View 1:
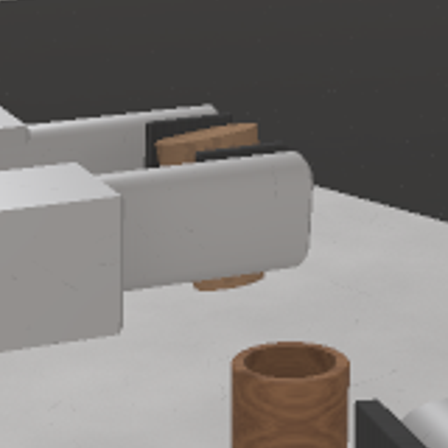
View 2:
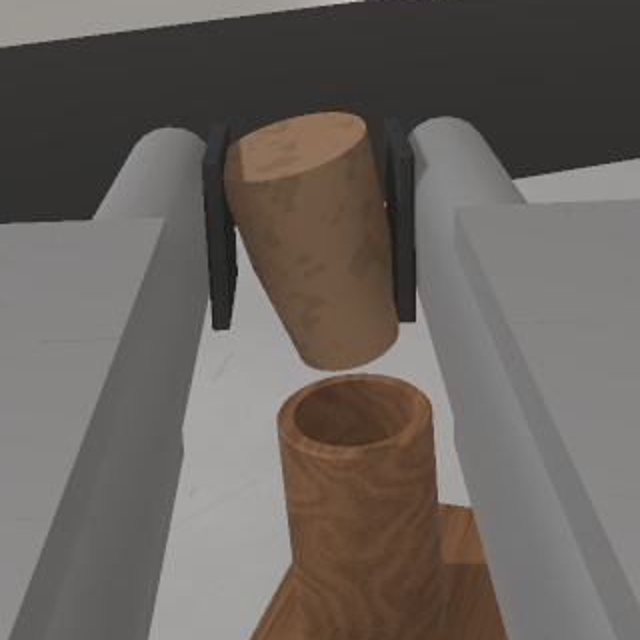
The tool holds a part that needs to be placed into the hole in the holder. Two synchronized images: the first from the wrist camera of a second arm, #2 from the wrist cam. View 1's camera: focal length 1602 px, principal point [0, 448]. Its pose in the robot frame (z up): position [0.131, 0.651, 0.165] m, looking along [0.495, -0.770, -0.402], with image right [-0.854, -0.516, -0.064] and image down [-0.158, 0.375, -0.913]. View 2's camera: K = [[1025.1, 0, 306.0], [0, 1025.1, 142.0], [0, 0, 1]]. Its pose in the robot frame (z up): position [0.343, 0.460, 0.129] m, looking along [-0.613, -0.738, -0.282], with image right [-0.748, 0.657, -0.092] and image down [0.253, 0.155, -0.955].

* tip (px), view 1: [229, 282]
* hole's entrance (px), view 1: [289, 361]
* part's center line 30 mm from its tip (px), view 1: [205, 135]
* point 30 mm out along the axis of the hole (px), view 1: [291, 223]
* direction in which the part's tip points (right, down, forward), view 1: [0.19, 0.95, 0.26]
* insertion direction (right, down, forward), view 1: [0.06, 0.91, 0.40]
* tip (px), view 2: [348, 339]
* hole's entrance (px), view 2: [353, 411]
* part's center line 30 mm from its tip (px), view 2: [290, 147]
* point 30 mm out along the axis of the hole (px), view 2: [338, 235]
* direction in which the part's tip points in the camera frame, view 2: [0.27, 0.90, 0.35]
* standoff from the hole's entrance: 1.98 cm
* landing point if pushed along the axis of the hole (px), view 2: [359, 462]
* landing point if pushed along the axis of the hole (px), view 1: [229, 372]

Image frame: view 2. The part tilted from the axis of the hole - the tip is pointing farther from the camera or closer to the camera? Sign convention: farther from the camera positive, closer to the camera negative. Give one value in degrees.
5

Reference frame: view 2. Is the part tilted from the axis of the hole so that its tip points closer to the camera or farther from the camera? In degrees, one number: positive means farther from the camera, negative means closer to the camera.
5

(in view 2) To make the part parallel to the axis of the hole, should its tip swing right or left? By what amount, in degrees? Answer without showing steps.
left, 10°

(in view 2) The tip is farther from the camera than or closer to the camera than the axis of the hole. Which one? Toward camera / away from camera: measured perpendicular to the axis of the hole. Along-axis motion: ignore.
closer

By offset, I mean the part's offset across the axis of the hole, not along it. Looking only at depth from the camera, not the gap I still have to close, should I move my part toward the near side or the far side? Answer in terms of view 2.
Toward the far side.

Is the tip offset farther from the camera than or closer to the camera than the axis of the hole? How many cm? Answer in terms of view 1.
closer, 0.63 cm

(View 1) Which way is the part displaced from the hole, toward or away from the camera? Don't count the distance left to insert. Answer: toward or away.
toward
